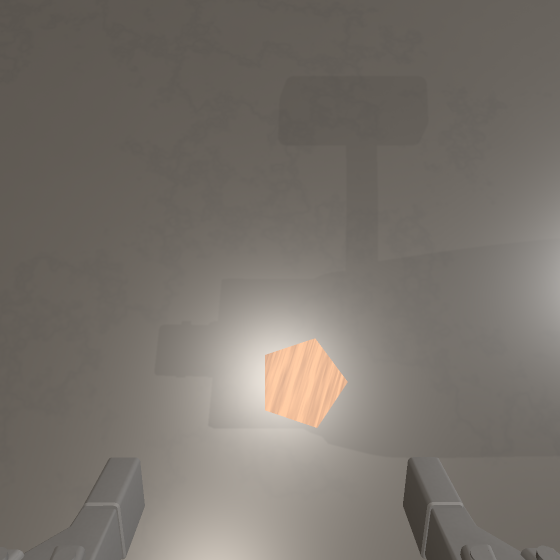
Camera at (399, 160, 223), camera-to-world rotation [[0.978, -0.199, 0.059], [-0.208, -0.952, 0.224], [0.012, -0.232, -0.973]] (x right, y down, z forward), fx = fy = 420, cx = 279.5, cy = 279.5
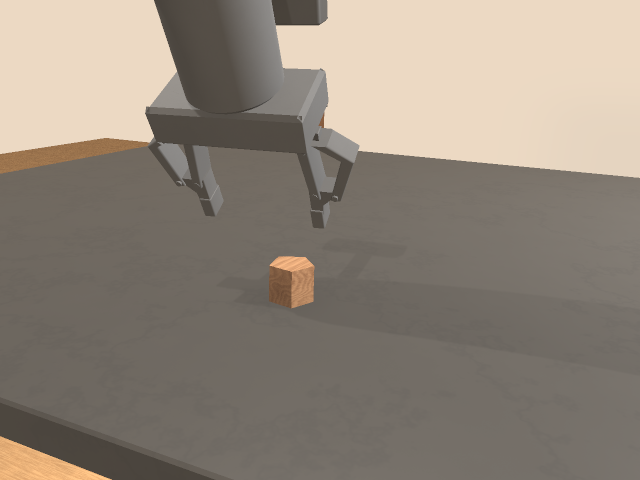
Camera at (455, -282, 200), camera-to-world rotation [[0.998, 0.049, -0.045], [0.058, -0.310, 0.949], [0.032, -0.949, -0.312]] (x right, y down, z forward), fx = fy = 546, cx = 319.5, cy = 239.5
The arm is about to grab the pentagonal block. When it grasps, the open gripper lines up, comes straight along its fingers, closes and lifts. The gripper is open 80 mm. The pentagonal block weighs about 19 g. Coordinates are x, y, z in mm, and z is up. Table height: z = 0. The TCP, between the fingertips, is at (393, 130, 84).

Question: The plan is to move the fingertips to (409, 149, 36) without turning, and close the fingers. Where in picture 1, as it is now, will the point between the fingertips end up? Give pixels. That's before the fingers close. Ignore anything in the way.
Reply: (302, 401)

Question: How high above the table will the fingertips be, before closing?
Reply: 36 mm

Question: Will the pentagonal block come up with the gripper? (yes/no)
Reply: no

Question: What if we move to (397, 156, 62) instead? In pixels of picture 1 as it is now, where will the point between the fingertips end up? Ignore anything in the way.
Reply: (271, 390)

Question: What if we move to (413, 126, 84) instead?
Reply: (343, 480)
